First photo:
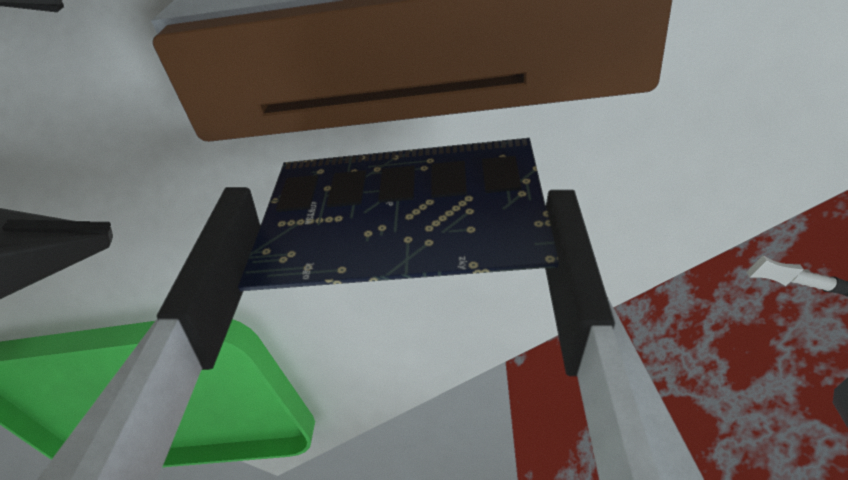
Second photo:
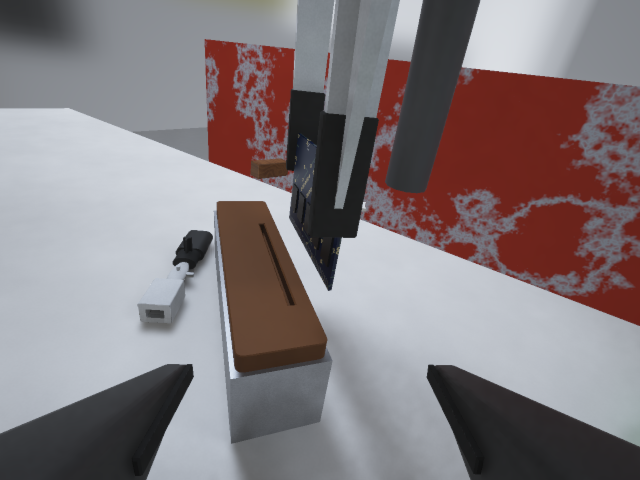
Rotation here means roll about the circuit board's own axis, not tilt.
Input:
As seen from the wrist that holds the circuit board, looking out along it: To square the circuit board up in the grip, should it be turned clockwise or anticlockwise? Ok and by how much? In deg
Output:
clockwise, 6.6°

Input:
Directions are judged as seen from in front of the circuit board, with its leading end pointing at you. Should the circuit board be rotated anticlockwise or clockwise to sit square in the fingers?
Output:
anticlockwise

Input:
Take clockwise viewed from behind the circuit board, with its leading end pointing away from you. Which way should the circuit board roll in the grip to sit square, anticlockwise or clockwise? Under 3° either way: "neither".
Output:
clockwise
